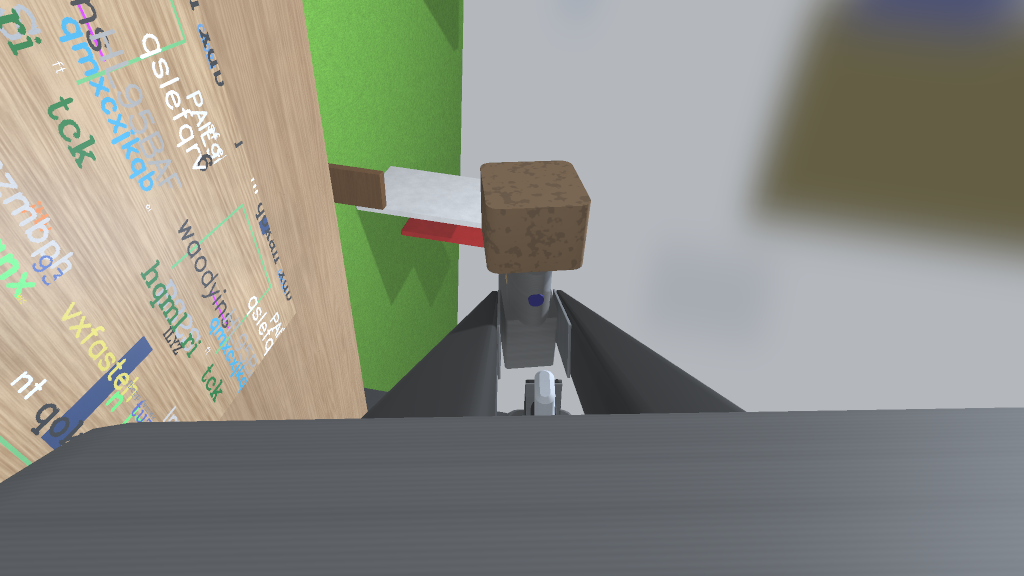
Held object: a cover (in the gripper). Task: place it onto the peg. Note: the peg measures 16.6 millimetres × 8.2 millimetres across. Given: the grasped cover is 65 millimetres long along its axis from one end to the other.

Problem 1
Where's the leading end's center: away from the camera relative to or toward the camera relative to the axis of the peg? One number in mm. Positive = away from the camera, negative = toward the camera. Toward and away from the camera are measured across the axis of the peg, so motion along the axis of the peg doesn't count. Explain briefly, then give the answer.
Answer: Leading end at (524, 342), peg at (544, 383)
Gap along the axis ≈ 22.1 mm
Pushed straight on, it lands at (525, 377)
Its miss has a component of 6.2 px away from the camera
Scale that way ≈ 2.03 px/mm
Offset = 6.2 / 2.03 = 3.1 mm
=> 3.1
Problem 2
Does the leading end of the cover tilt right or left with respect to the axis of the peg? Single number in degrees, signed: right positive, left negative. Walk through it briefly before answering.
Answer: Leading end at (524, 342)
50 mm back along its center line: (530, 227)
If it were straight, that would be at (522, 236)
The difference has a component of 7.7 px right
At about 3.23 px/mm, that's 7.7 / 3.23 = 2.4 mm
Its tail end leans asin(2.4 / 50) = 3° that way, so its leading end points left
=> -3
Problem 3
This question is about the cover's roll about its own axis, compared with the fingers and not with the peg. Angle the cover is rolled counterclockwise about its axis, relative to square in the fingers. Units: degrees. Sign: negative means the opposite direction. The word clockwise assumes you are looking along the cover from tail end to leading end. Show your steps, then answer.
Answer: Across its leading end, its midline runs from (501, 343) to (547, 340)
Square in the fingers, that would run from (501, 342) to (548, 342)
So it's rolled about 6° counterclockwise
=> 6
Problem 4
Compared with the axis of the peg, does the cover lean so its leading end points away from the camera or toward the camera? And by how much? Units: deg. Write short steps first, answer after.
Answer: If it were straight, the cover would be seen about 40° from end-on
It's seen about 46° from end-on
Its tail end leans 46 - 40 = 6° away from the camera, so its leading end points toward the camera
=> 6° toward
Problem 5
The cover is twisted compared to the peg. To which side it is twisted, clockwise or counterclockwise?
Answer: Counterclockwise
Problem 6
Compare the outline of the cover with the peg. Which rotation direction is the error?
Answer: Counterclockwise
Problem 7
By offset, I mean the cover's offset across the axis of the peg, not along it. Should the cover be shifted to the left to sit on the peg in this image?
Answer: No
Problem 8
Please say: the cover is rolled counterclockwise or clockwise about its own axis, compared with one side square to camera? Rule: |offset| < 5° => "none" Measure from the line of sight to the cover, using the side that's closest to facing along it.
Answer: counterclockwise
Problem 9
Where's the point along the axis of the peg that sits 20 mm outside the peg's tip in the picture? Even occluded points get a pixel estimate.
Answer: (545, 352)
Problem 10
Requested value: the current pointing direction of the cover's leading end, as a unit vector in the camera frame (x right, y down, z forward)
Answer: [-0.02, 0.79, 0.61]
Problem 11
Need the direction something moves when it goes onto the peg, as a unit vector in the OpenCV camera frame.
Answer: [0.03, 0.73, 0.69]
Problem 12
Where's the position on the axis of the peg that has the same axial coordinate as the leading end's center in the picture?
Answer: (545, 348)
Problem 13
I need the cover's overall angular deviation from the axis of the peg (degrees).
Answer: 6
